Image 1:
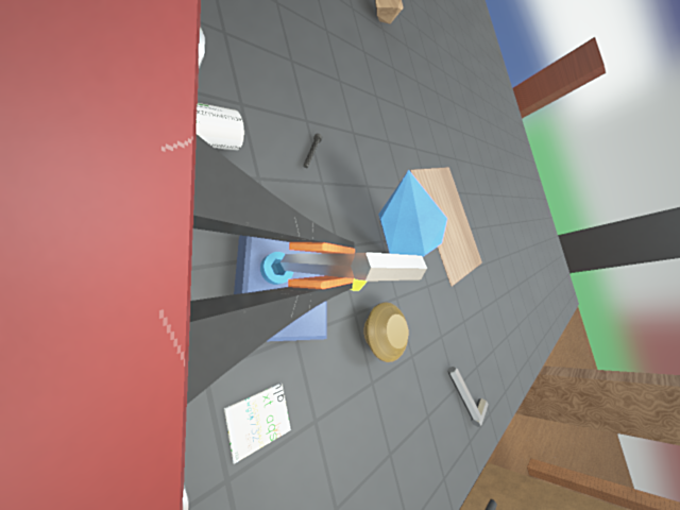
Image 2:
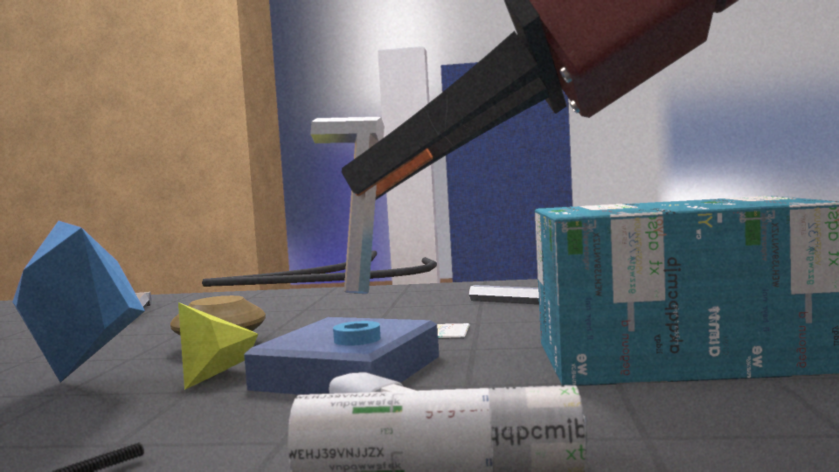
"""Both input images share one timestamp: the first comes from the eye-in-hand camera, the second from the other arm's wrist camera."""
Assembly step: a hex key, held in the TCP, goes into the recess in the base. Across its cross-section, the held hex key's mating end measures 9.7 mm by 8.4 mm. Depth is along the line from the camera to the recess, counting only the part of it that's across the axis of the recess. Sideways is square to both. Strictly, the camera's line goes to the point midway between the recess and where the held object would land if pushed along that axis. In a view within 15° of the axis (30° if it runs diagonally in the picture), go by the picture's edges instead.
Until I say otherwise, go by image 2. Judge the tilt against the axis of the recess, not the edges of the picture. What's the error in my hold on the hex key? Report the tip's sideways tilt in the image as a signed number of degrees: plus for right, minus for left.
-8°

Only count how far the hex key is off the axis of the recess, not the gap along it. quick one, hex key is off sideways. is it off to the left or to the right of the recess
to the right

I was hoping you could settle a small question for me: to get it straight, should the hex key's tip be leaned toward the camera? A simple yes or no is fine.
No
